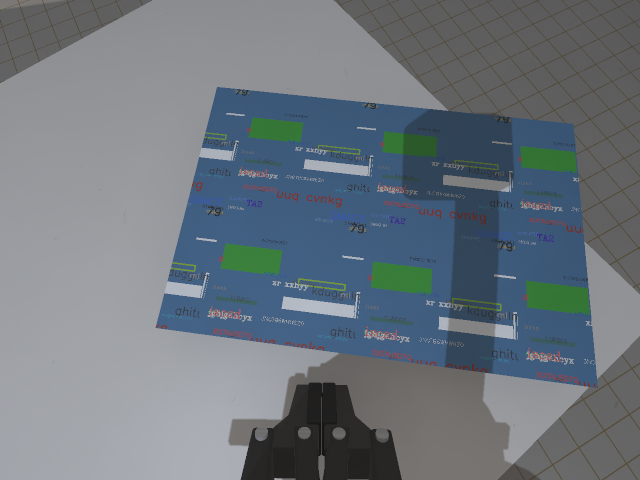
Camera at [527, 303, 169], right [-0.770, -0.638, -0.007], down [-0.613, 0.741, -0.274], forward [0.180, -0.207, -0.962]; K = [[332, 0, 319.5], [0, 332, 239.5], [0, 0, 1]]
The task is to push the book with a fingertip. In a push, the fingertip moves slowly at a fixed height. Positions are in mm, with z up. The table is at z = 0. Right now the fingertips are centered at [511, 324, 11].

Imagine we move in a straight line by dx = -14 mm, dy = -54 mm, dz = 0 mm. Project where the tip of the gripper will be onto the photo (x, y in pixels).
[420, 321]

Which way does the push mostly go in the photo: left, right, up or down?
right

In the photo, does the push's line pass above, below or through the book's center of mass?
Below it

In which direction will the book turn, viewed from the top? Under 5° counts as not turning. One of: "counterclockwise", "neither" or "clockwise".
counterclockwise

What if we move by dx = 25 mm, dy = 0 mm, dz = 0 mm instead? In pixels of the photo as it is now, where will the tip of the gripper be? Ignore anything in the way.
[278, 358]

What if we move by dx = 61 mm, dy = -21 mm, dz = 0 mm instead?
[252, 273]
